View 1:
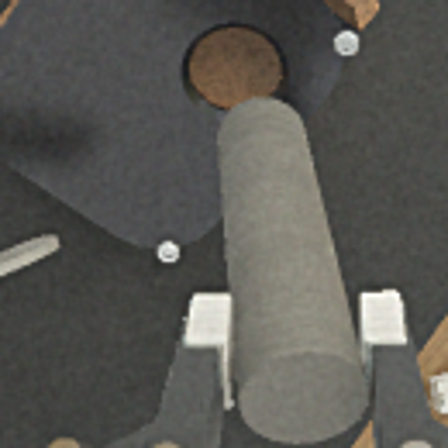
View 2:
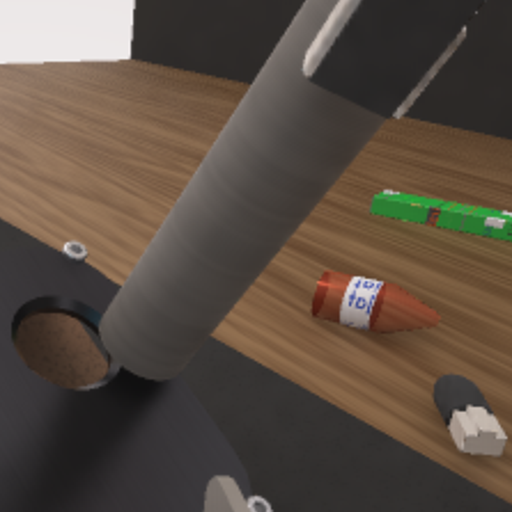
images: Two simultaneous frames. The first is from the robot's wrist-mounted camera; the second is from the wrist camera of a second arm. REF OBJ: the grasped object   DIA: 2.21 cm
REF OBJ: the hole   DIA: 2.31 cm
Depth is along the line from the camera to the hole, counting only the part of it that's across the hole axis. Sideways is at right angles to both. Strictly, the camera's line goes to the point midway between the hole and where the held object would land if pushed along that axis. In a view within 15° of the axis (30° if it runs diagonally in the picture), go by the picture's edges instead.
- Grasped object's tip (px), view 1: [261, 137]
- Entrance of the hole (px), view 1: [234, 73]
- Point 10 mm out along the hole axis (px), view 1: [233, 89]
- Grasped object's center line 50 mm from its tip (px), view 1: [279, 251]
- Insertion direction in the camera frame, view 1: [-0.05, -0.31, 0.95]
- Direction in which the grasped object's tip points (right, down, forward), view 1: [-0.14, -0.35, 0.93]
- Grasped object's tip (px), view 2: [142, 342]
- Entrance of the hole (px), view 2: [67, 340]
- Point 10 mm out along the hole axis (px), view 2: [83, 313]
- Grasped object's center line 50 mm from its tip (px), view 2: [268, 169]
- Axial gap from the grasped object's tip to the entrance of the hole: 4 mm
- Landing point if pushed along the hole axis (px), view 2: [135, 353]
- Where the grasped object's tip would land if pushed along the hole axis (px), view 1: [261, 129]
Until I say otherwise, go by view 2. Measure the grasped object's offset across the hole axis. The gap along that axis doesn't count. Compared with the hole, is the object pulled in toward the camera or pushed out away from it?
Pushed out
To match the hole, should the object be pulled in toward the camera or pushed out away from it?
Pulled in
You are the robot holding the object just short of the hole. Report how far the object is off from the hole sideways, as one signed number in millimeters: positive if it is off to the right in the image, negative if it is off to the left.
+15 mm
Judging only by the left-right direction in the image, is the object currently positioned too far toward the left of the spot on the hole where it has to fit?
No
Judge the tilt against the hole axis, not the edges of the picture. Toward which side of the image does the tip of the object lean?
Left
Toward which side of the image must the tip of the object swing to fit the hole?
Right
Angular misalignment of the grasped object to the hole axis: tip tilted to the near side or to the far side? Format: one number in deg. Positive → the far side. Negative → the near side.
-5
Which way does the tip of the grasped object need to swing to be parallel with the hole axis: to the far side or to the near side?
Far side
